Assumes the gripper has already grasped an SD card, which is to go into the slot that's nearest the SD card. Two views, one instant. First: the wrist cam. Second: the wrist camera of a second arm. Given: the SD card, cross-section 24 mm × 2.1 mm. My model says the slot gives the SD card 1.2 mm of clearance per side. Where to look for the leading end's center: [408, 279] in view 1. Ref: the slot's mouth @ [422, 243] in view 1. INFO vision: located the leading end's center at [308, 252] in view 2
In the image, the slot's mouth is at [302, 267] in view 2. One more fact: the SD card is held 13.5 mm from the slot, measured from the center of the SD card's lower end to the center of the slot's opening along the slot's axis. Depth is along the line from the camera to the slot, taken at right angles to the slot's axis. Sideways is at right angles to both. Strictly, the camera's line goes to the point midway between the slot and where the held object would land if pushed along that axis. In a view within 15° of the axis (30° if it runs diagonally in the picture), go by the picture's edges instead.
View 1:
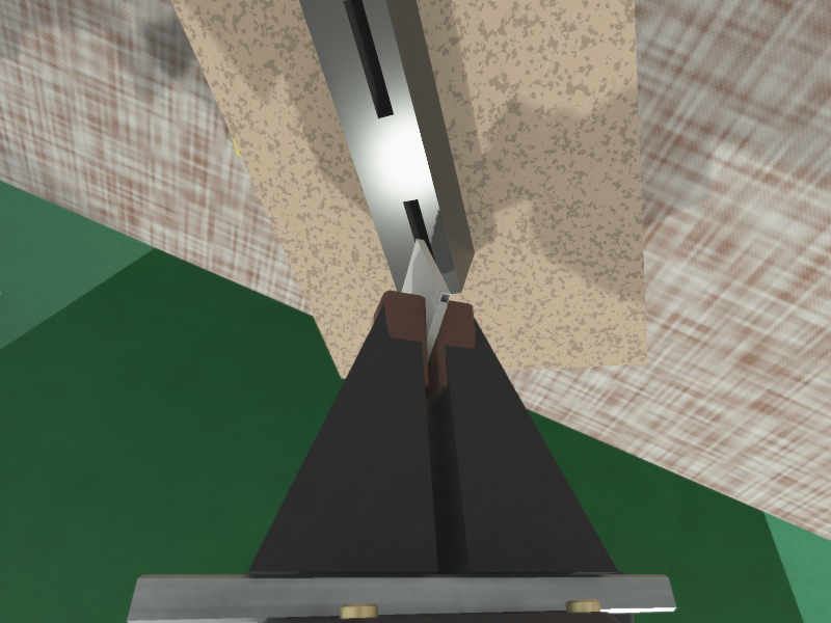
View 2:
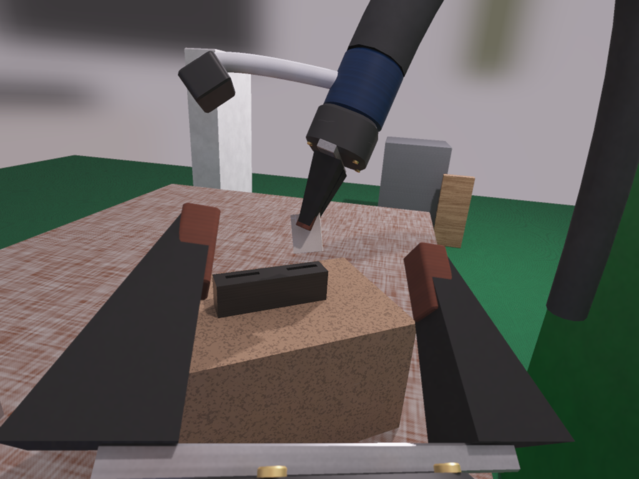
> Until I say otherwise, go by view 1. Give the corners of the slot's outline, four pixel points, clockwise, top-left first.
[402, 201], [417, 199], [440, 280], [426, 282]
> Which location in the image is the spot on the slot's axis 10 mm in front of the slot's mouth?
[413, 258]
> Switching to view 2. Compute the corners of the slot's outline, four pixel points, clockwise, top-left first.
[285, 268], [315, 264], [317, 266], [287, 270]
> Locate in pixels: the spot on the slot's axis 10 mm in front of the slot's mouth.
[302, 256]
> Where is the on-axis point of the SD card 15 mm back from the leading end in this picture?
[306, 234]
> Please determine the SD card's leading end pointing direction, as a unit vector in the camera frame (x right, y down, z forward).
[0.09, 1.00, -0.03]
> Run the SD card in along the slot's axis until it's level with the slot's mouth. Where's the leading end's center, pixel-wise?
[307, 267]
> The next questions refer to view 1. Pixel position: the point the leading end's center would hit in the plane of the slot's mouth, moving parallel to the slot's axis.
[420, 256]
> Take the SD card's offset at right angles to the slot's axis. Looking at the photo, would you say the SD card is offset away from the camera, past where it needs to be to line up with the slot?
Yes
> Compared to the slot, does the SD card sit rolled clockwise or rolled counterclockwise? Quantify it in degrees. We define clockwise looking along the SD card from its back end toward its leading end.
Clockwise, 31°
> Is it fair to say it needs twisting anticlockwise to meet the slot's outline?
Yes
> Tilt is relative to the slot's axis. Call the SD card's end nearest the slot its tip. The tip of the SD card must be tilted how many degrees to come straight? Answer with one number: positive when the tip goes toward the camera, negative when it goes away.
+16°
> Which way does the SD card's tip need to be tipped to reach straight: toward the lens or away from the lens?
Toward the lens, by 16°.
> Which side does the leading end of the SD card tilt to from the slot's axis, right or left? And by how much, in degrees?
Left, 19°
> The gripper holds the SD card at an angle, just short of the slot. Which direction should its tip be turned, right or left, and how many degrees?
Right, 19 degrees
